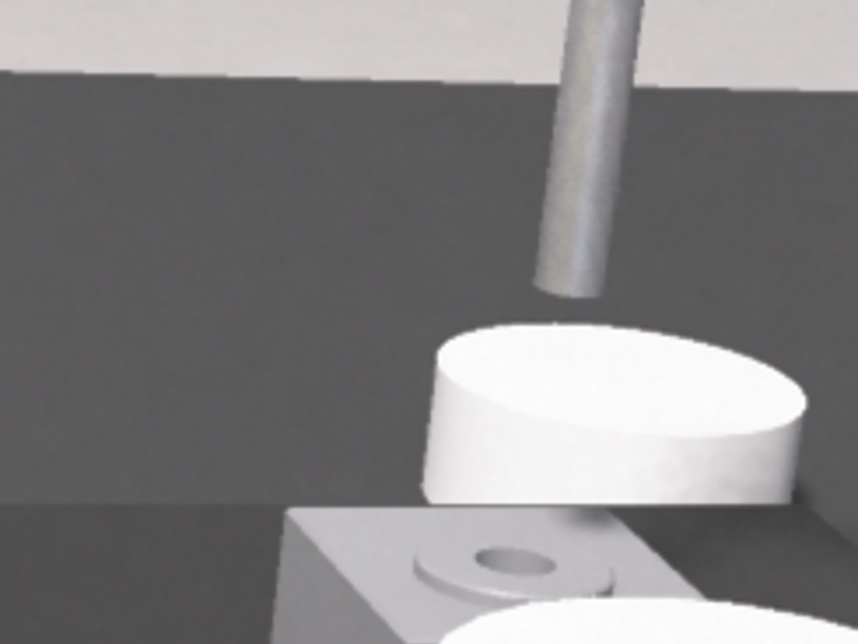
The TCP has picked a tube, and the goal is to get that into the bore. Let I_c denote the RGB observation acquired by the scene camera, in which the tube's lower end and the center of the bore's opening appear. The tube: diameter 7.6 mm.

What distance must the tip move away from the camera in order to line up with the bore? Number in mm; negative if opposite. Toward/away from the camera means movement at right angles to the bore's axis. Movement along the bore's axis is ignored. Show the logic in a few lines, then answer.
Tip at [570, 287], bore at [515, 561]
Gap along the axis ≈ 31.8 mm
Pushed straight in, it lands at [533, 571]
Its miss has a component of 7.4 px towards the camera
Scale that way ≈ 2.94 px/mm
Offset = 7.4 / 2.94 = 2.5 mm
Final answer: 2.5
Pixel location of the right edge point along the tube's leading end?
[605, 291]
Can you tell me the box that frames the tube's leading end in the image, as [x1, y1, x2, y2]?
[534, 277, 605, 297]
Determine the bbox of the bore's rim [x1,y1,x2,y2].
[474, 548, 556, 575]
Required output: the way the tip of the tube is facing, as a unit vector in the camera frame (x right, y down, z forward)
[-0.11, 0.94, 0.33]
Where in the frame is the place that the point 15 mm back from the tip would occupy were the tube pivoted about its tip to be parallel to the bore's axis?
[587, 148]
